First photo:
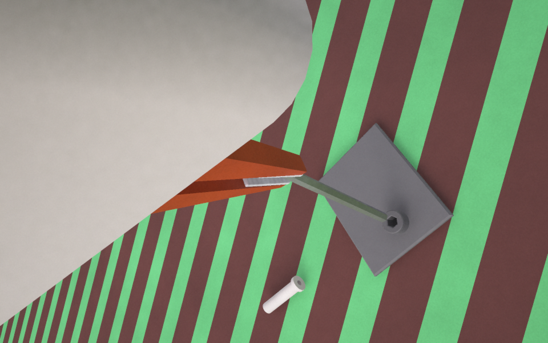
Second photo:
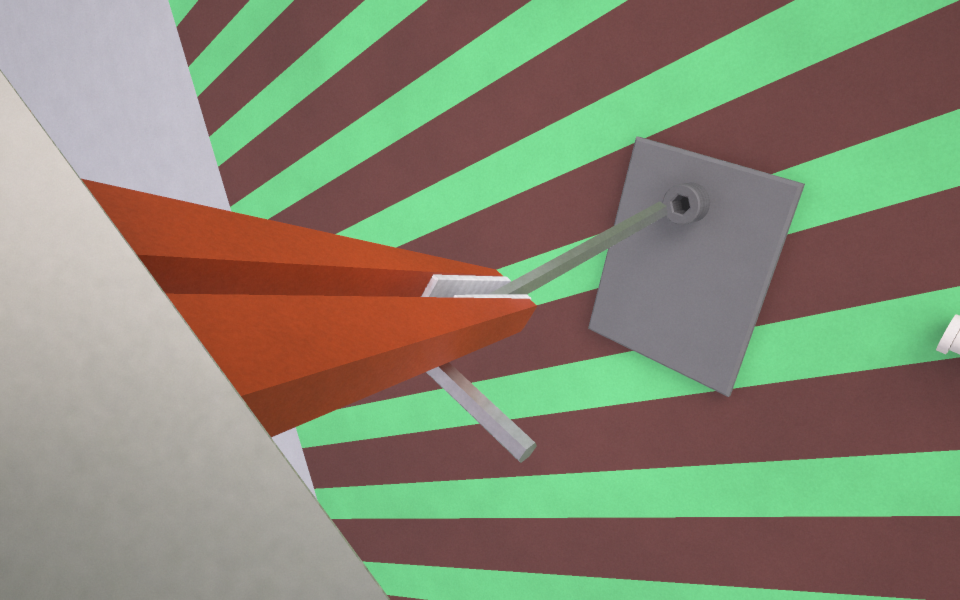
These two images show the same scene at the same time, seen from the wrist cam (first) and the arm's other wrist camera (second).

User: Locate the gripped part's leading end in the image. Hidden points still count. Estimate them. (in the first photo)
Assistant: [383, 217]
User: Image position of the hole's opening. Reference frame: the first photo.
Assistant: [391, 221]
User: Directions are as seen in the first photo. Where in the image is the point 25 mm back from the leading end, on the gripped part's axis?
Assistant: [347, 200]
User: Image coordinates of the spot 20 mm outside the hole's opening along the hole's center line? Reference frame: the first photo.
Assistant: [369, 218]
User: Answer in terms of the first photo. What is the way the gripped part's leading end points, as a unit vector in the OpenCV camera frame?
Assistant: [0.74, 0.34, 0.58]
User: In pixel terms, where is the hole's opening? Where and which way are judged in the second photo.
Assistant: [680, 204]
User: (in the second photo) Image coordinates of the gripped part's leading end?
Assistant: [661, 209]
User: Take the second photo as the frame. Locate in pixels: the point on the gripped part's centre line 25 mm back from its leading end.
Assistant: [602, 242]
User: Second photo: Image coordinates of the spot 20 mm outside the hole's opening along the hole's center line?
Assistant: [642, 212]
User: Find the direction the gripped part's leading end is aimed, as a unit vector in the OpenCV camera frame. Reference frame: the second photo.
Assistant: [0.70, -0.38, 0.60]
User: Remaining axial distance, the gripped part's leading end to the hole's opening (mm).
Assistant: 8 mm
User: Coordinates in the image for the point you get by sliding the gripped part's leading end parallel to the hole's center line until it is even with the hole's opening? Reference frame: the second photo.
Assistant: [676, 206]
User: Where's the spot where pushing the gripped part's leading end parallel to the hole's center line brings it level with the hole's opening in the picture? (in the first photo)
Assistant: [392, 219]
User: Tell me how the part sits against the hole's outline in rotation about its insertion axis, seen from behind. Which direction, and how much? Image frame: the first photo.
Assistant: Clockwise, 15 degrees
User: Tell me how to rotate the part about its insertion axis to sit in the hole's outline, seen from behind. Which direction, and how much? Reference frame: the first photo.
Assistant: Counterclockwise, 15 degrees
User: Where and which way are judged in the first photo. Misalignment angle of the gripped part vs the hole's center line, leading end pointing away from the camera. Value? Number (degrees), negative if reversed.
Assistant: -8
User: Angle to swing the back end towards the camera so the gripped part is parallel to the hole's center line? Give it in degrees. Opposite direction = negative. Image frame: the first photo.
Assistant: 8
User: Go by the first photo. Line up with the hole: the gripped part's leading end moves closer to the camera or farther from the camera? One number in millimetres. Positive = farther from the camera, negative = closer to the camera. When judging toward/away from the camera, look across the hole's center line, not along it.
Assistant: 0
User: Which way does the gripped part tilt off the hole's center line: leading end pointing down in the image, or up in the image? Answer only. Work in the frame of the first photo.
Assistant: Down
